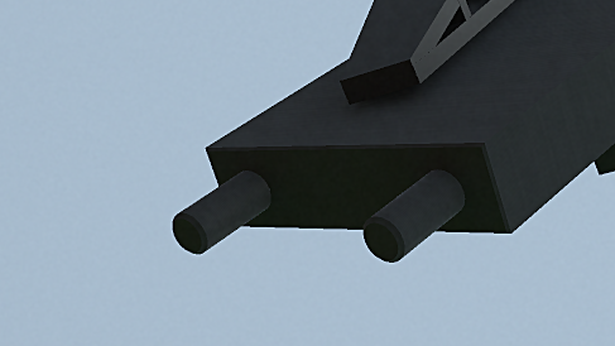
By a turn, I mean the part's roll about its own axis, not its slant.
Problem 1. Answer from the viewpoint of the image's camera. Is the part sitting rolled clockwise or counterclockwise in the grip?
Clockwise

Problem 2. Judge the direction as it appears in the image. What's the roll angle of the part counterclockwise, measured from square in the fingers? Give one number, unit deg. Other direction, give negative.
-7

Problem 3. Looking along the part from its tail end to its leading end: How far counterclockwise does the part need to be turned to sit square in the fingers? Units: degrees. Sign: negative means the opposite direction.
-7

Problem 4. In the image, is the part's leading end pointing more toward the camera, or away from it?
Toward

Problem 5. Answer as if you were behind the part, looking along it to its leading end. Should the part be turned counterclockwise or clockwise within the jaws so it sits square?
Clockwise
